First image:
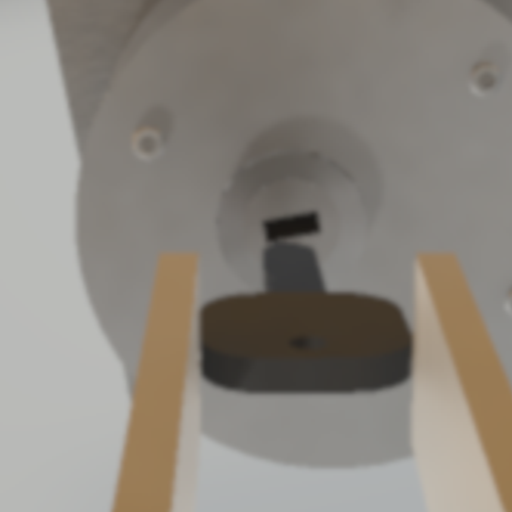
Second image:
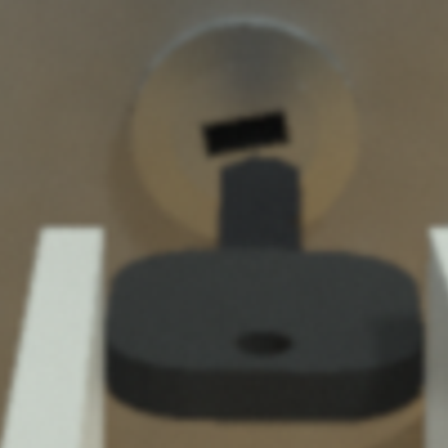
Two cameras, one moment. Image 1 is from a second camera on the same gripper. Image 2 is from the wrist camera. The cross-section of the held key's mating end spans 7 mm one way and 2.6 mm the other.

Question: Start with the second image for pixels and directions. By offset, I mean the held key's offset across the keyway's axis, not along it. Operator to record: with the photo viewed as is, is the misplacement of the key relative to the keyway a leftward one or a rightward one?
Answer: Rightward
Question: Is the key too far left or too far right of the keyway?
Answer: right
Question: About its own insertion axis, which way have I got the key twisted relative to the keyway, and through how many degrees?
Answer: Clockwise, through 11 degrees.
